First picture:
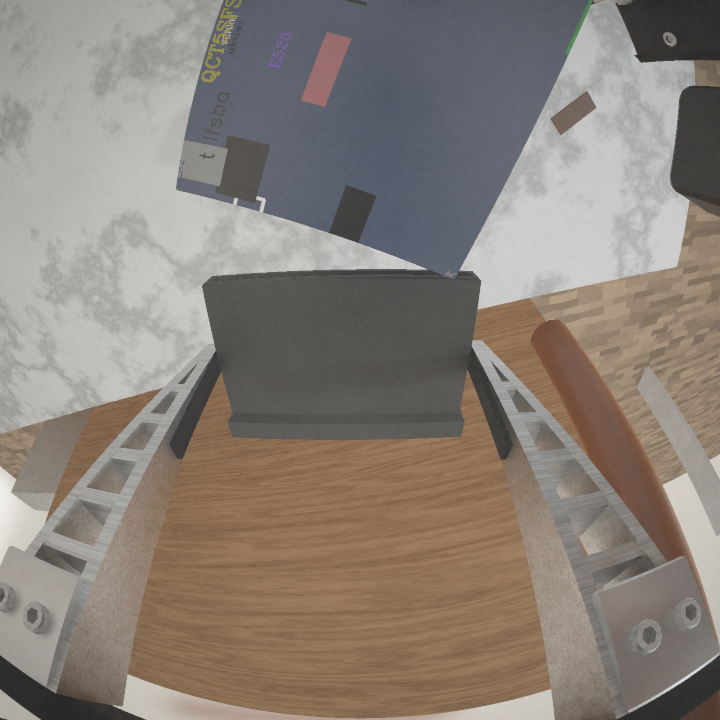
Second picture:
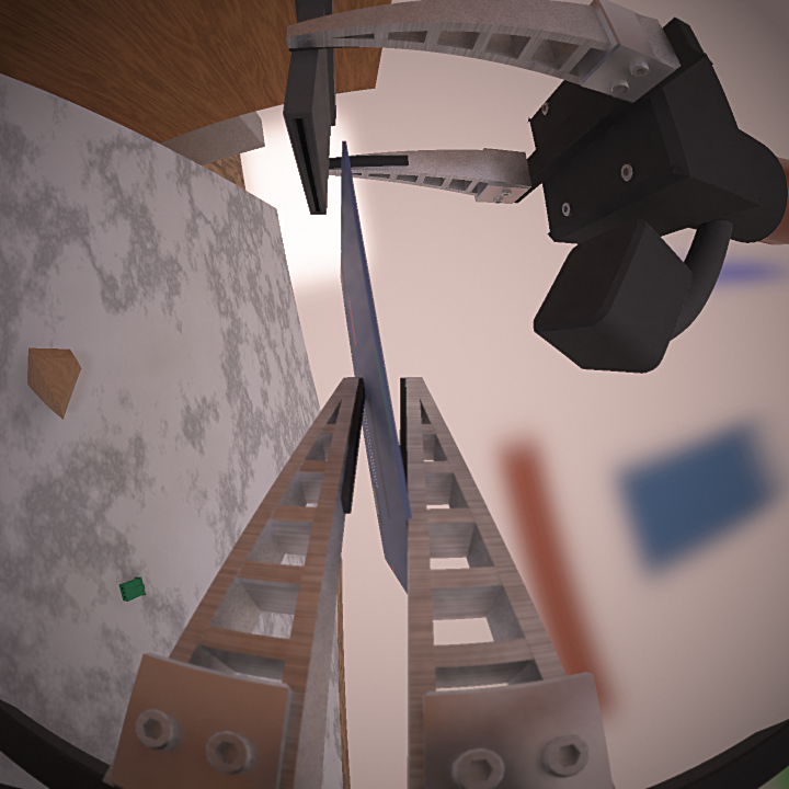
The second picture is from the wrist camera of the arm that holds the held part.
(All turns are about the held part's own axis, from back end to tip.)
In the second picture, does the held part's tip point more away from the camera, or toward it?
Away
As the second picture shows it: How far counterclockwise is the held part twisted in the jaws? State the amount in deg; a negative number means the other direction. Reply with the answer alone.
-8.4
